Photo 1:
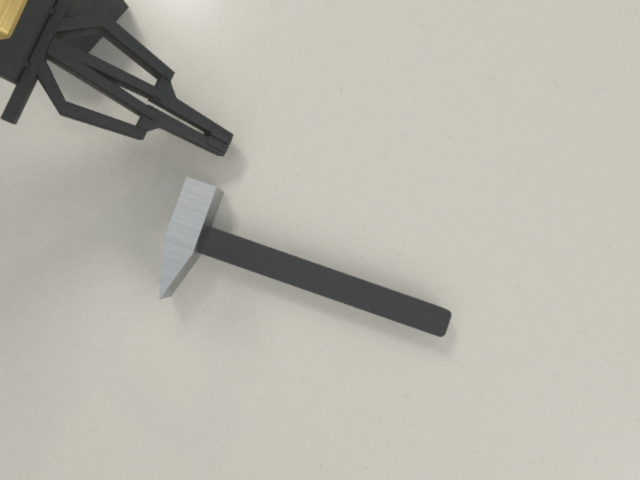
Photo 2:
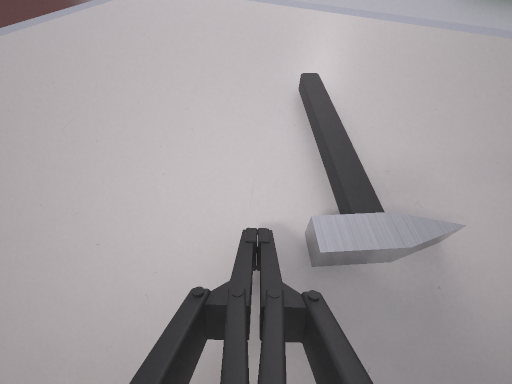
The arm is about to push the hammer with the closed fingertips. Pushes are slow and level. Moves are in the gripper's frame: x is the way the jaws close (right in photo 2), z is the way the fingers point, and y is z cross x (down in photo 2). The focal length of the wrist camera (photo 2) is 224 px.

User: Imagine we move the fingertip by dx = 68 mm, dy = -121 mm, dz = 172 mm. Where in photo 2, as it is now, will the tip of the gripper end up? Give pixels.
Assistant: (317, 81)

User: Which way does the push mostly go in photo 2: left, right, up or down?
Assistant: up

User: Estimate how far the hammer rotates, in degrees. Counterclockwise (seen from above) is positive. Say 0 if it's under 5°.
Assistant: -10
